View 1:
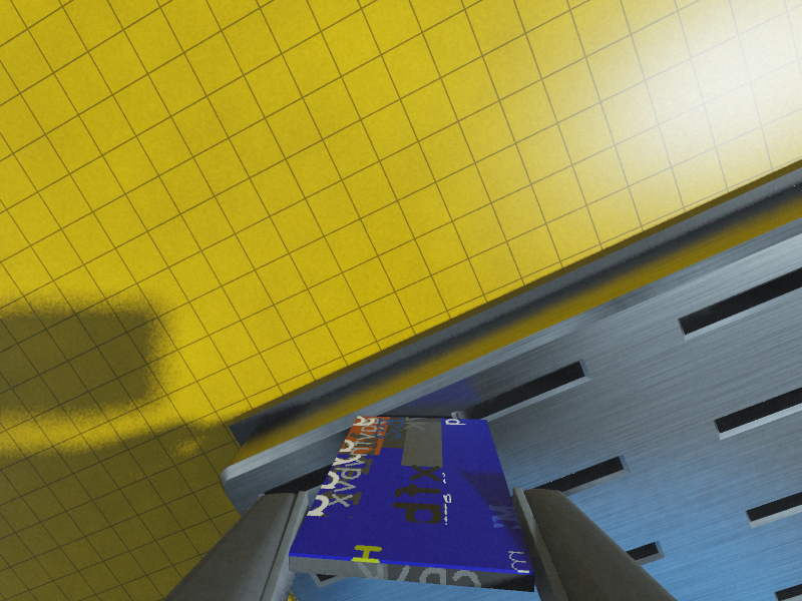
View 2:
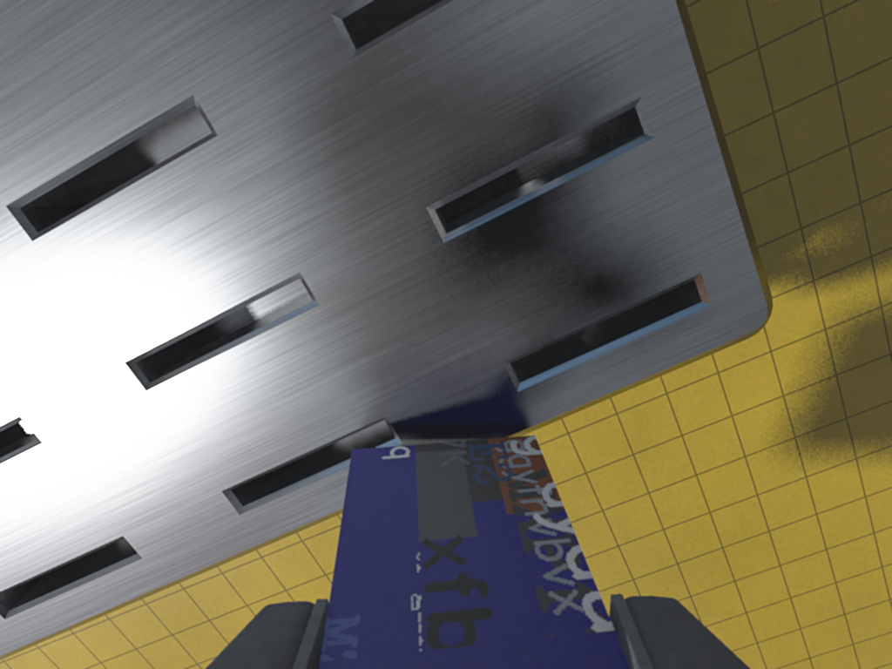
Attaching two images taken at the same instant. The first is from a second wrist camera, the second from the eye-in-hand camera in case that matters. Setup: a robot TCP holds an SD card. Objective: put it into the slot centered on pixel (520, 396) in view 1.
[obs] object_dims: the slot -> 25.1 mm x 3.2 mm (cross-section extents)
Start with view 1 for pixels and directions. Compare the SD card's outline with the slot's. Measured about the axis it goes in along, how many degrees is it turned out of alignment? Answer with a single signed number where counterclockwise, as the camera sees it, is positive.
-24.3 degrees
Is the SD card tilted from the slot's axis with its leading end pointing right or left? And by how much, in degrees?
Right, 2.3°
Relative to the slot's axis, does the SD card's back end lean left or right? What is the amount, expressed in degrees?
Left, 2.3°
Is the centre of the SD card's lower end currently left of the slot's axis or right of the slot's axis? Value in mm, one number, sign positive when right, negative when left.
-19.1
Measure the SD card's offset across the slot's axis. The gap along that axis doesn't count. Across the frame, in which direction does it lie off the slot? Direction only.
left
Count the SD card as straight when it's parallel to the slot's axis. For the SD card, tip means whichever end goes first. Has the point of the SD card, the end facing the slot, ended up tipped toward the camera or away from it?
Away from it
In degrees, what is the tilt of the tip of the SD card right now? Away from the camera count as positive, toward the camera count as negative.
+7.5°
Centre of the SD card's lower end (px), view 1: (420, 422)
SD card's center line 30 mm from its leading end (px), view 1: (407, 556)
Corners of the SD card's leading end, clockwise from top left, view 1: (357, 415), (486, 419), (486, 430), (358, 426)
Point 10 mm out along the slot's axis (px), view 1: (539, 427)
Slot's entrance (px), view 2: (310, 467)
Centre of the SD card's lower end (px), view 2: (444, 447)
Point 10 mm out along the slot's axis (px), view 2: (287, 516)
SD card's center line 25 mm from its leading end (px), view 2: (468, 635)
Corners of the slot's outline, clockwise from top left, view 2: (228, 492), (384, 422), (395, 441), (241, 509)
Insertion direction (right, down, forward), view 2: [0.00, -0.31, 0.95]
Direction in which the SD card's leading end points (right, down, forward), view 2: [-0.09, -0.41, 0.91]
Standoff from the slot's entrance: 2.3 mm
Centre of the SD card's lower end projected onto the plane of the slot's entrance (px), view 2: (444, 438)
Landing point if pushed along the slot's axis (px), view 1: (420, 416)
